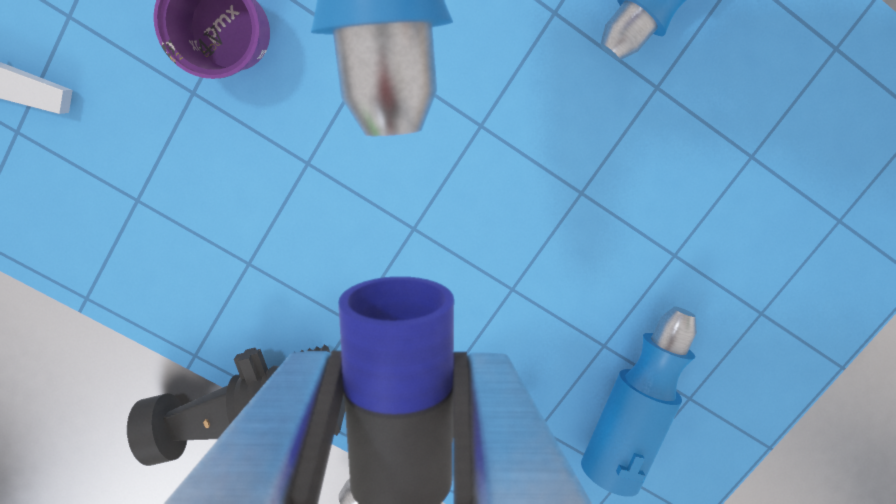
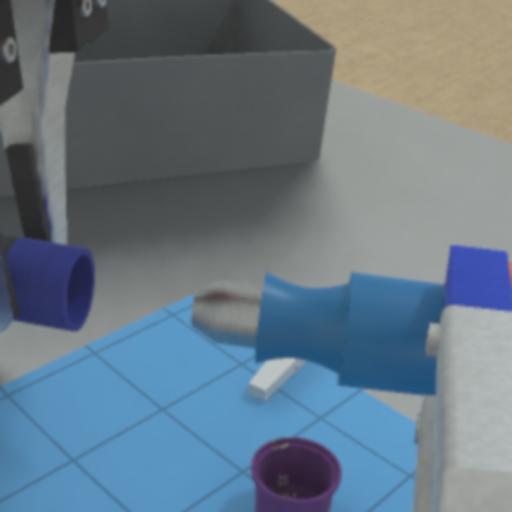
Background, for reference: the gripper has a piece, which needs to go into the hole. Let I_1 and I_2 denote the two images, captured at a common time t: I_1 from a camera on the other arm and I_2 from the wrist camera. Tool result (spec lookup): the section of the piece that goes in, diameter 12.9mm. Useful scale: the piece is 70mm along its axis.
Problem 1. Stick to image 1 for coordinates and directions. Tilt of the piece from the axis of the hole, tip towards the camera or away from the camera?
Towards
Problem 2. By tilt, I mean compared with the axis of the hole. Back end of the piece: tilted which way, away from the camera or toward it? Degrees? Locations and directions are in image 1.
Away from the camera, 4°
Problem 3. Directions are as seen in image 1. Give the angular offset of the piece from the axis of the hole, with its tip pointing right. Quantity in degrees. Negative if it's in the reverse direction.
4
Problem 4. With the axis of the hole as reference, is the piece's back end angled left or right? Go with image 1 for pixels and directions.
Left
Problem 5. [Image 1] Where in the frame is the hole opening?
(396, 298)
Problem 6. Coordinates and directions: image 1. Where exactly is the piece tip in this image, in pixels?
(393, 132)
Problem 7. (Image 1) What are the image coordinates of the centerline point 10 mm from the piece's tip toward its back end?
(385, 55)
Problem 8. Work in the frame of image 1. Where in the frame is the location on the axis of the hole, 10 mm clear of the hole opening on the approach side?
(395, 236)
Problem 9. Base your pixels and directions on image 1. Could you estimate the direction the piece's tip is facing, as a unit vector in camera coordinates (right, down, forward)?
[0.07, 0.95, 0.29]
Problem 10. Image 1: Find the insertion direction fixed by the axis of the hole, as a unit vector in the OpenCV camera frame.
[-0.01, 0.94, 0.35]
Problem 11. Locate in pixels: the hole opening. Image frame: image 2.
(80, 289)
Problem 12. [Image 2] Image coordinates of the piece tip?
(194, 307)
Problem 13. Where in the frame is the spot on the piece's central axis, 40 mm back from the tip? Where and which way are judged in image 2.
(392, 334)
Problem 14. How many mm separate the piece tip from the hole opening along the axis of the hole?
25 mm
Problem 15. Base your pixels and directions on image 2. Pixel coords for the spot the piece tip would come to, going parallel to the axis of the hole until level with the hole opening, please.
(79, 289)
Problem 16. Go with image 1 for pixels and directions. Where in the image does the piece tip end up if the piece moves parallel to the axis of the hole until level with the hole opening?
(397, 299)
